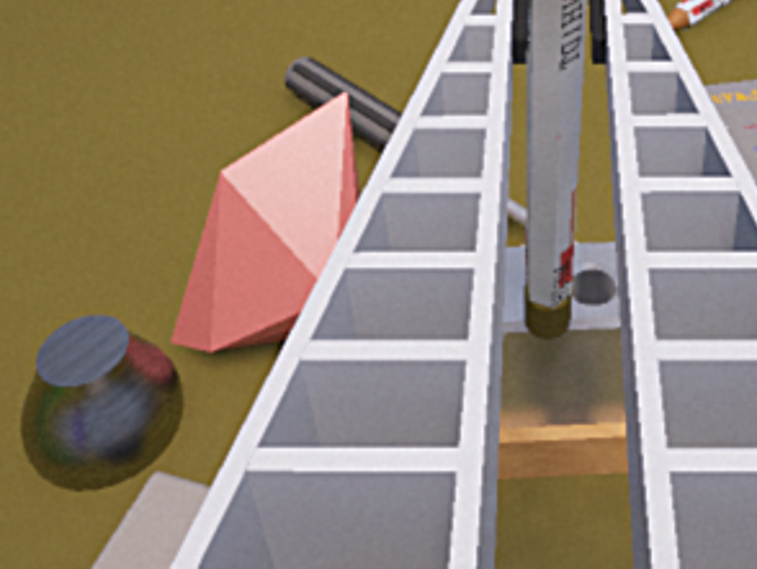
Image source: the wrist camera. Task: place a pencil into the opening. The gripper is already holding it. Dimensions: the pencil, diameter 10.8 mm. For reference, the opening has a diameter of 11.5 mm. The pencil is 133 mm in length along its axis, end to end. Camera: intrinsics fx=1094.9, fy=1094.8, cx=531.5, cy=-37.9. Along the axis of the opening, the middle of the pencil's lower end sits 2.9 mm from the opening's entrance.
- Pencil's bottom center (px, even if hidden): [547, 320]
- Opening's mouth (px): [592, 283]
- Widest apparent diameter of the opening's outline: 47 px
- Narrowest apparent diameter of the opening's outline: 36 px
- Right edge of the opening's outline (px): [616, 284]
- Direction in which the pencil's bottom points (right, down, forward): [-0.01, 0.77, 0.63]
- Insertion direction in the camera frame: [0.02, 0.85, 0.52]
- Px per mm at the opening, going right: 4.1
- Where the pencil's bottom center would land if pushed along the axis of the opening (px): [547, 329]
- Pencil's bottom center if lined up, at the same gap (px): [592, 275]
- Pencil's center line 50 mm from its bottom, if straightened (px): [544, 154]
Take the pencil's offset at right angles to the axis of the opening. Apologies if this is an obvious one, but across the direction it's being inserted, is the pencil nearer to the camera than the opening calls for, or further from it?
nearer
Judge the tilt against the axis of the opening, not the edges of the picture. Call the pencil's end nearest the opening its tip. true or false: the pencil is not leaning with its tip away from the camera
false
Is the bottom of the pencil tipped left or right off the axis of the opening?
Left
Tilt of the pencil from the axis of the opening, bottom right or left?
Left
